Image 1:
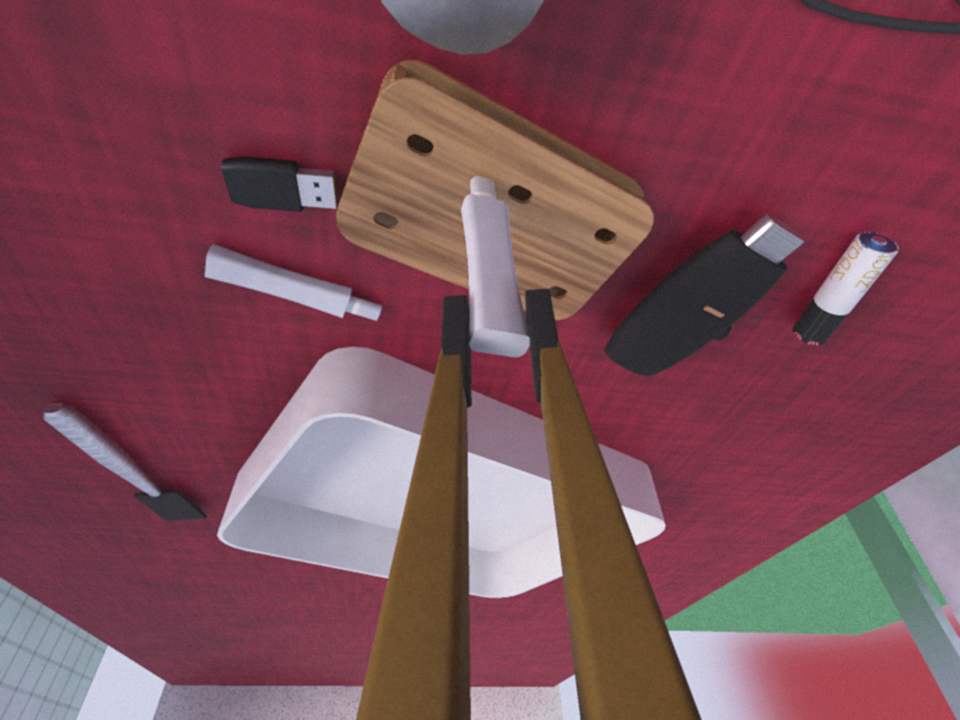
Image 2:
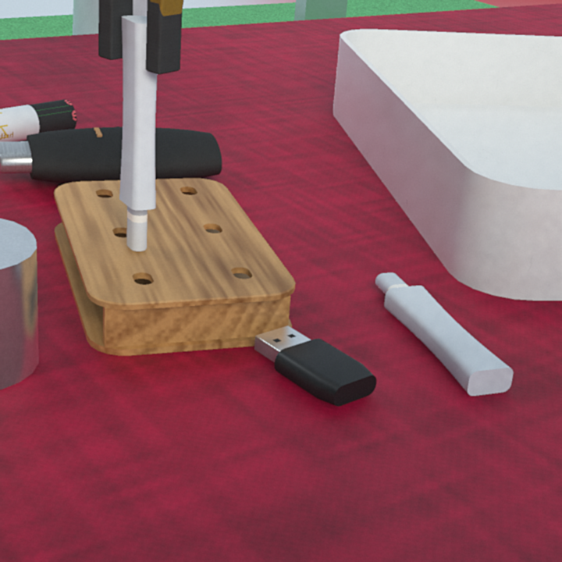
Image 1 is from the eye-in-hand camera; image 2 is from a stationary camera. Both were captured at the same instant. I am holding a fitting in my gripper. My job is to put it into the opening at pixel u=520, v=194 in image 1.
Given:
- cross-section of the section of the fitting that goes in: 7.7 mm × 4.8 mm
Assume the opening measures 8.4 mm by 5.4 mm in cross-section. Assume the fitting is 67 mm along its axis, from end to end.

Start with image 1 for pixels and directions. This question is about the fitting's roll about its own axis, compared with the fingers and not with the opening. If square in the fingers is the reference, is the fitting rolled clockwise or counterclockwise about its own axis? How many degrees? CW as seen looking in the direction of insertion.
clockwise, 22°
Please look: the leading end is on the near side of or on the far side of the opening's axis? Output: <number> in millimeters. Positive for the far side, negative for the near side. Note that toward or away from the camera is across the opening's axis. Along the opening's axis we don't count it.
-6
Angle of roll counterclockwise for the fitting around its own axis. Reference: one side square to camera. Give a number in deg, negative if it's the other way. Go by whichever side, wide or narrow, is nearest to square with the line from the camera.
-23
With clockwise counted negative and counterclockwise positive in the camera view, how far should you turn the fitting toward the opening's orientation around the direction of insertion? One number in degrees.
-11°
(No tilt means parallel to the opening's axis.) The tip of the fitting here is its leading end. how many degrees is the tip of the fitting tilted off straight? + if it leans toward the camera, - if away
+2°
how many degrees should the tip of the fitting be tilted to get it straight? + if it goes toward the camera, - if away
-2°
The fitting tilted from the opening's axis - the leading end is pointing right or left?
left
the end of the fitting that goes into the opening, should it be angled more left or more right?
right
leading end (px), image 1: (482, 183)
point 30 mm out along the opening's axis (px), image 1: (528, 250)
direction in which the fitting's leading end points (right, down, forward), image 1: [-0.06, -0.75, 0.66]
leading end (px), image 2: (136, 247)
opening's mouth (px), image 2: (122, 232)
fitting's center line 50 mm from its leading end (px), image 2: (139, 81)
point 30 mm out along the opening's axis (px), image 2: (123, 139)
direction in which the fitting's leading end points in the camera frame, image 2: [-0.06, 0.93, 0.37]
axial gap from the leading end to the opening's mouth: 0 mm
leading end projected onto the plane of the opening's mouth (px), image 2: (136, 248)
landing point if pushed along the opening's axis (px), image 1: (481, 183)
